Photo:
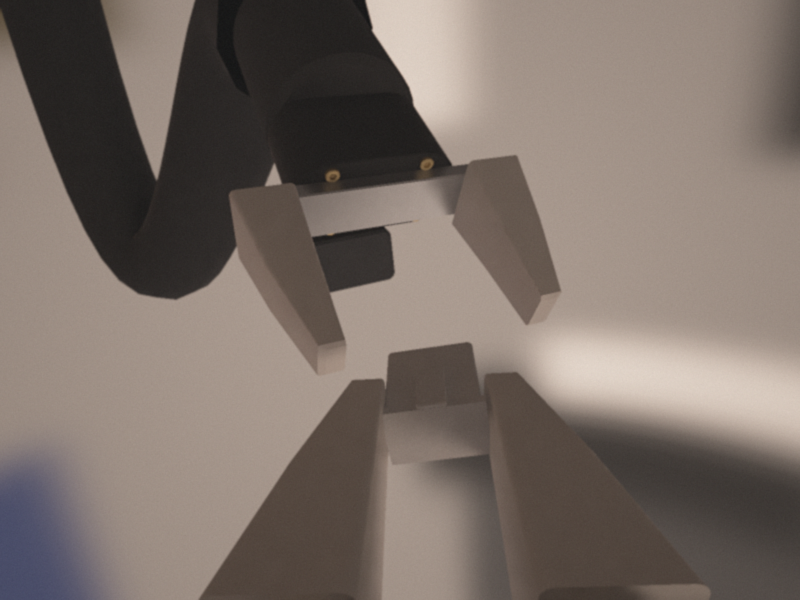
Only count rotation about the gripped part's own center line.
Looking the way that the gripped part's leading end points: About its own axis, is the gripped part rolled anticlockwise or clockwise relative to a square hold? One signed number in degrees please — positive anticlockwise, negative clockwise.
6
